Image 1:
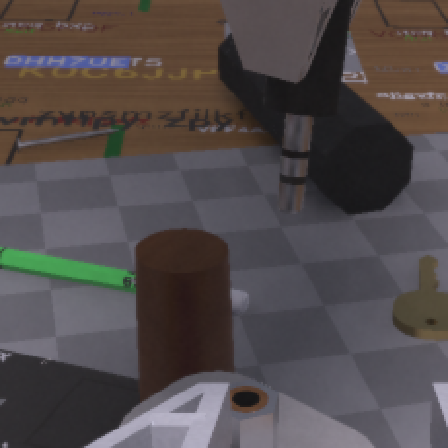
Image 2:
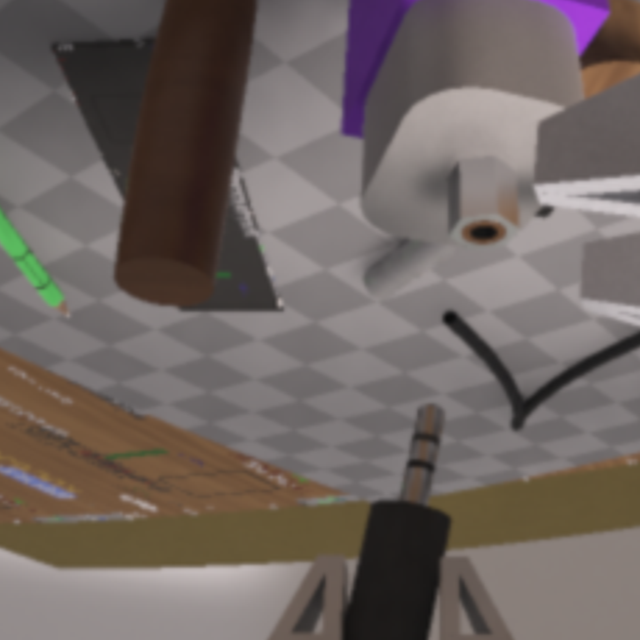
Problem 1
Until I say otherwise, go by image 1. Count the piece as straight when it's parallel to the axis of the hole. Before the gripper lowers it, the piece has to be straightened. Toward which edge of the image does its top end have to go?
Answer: Left

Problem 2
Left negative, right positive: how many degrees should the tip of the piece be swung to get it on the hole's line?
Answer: 5°

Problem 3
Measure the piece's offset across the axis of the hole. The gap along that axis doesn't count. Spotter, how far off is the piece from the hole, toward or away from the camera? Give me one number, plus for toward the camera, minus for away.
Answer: -5.8 mm

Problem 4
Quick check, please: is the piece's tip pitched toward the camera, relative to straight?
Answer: Yes

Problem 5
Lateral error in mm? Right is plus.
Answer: 5.6 mm

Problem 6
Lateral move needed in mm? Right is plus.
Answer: -5.6 mm

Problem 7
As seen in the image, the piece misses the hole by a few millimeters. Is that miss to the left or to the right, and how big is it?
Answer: To the right, 5.6 mm
